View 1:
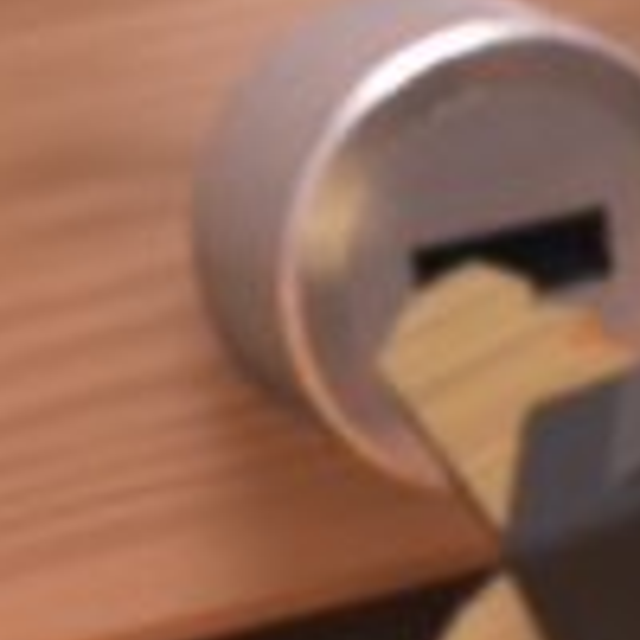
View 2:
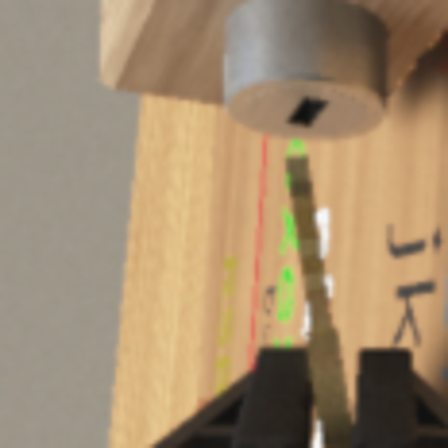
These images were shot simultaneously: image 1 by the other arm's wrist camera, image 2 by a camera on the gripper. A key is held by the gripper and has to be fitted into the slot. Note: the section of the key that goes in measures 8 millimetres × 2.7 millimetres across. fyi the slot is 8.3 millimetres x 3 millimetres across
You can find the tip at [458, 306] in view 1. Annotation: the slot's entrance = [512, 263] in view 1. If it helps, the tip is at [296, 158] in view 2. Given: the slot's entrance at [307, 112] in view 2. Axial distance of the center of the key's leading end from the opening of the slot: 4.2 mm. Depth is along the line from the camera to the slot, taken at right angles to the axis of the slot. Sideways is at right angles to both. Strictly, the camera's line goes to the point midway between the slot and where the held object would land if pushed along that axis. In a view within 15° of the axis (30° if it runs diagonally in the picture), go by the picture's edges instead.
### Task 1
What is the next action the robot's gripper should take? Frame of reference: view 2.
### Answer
Tilt the key's tail end 9 deg left and 9 deg to the near side, pivoting on its tip. Turn it 18 deg clockwise, as seen from its tail end. Shift the key 0.0012 m right and 0.0039 m to the near side. Then guide it straight in.
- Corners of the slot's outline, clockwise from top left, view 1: [407, 248], [606, 203], [615, 277], [418, 324]
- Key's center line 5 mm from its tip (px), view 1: [500, 361]
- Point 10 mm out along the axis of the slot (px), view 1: [619, 318]
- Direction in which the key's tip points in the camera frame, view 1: [-0.42, -0.45, 0.79]
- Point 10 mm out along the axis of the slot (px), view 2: [306, 194]
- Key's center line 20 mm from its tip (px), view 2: [321, 327]
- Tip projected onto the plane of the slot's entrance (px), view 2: [296, 124]
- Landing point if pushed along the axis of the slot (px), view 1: [415, 284]
